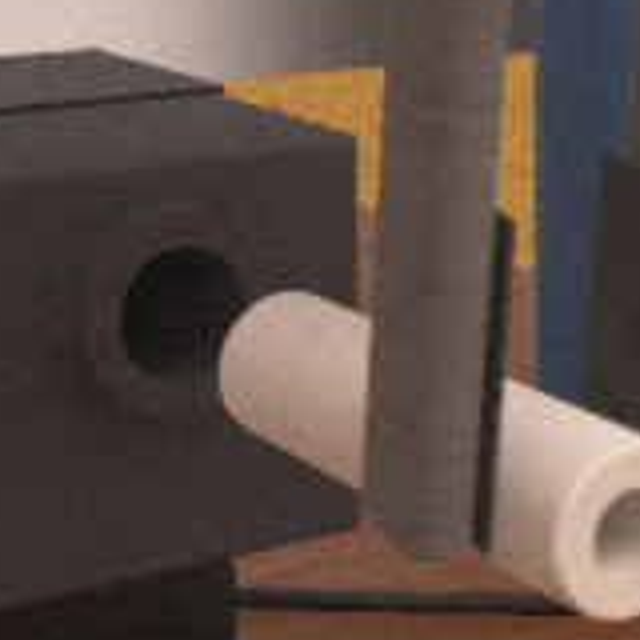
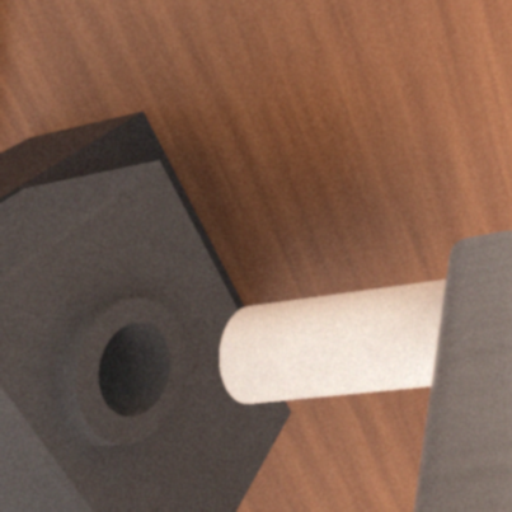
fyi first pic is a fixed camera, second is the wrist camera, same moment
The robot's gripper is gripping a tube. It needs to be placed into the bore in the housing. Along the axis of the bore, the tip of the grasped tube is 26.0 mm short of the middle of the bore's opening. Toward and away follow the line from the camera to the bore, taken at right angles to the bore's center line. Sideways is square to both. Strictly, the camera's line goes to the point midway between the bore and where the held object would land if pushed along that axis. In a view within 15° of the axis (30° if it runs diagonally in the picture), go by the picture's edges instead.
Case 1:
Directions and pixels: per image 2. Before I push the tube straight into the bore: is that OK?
Yes. It's lined up and straight, so push it straight in.
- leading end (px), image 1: (285, 364)
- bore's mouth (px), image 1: (183, 314)
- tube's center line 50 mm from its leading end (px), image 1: (535, 486)
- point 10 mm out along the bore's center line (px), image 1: (221, 332)
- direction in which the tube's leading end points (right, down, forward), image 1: [-0.56, -0.18, 0.81]
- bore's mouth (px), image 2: (136, 368)
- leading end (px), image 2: (251, 353)
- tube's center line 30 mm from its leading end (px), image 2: (398, 336)
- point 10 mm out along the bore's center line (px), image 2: (179, 363)
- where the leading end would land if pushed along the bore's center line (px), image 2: (137, 367)
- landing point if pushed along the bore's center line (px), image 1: (184, 315)
